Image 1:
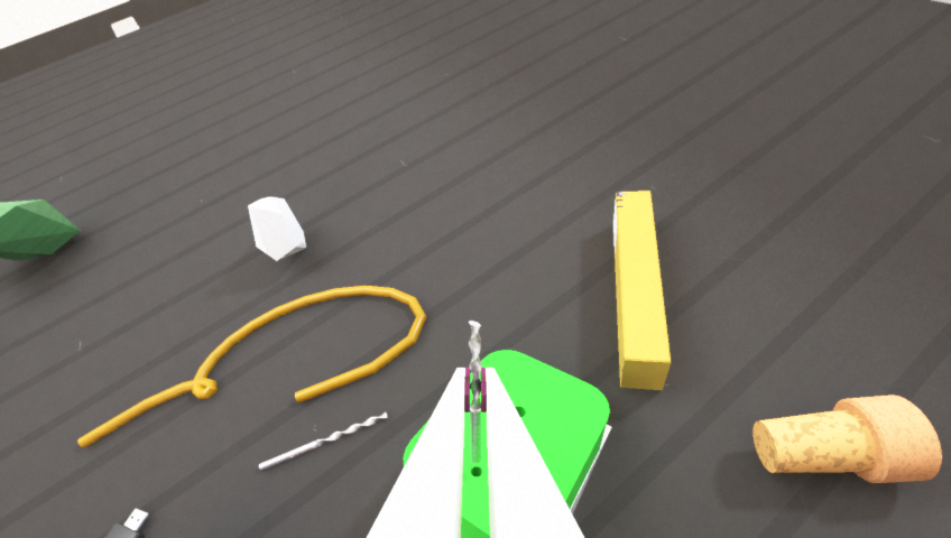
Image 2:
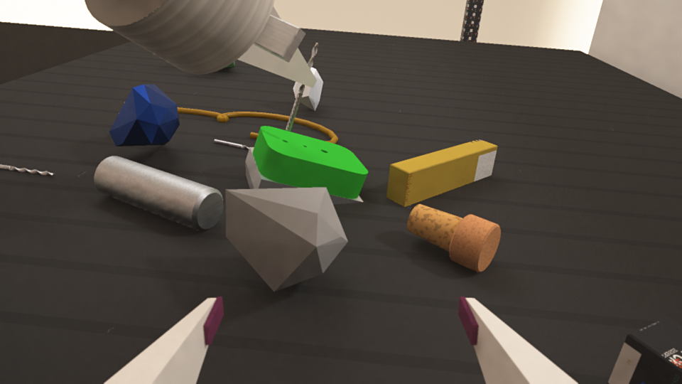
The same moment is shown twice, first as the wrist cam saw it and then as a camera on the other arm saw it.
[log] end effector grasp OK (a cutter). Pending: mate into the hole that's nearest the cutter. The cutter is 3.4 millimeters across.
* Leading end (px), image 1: (476, 459)
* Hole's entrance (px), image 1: (476, 471)
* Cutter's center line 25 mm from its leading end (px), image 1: (475, 410)
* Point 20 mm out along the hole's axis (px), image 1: (476, 435)
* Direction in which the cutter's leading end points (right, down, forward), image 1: [0.01, 0.82, 0.57]
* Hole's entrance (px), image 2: (285, 141)
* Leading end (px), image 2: (287, 130)
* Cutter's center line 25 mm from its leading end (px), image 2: (299, 94)
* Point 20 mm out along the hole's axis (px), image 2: (294, 113)
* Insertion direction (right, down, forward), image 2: [-0.35, 0.88, 0.33]
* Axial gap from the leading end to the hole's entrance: 7.7 mm
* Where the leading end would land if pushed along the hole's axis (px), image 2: (284, 140)
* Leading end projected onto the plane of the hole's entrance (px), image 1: (476, 472)

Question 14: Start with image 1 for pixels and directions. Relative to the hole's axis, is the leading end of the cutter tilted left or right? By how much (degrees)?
0°

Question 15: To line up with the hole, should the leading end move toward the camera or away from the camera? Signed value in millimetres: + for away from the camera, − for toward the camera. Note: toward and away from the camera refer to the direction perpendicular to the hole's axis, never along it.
+0.6

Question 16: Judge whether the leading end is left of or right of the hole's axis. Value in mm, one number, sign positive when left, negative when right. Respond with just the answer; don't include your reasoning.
+0.2
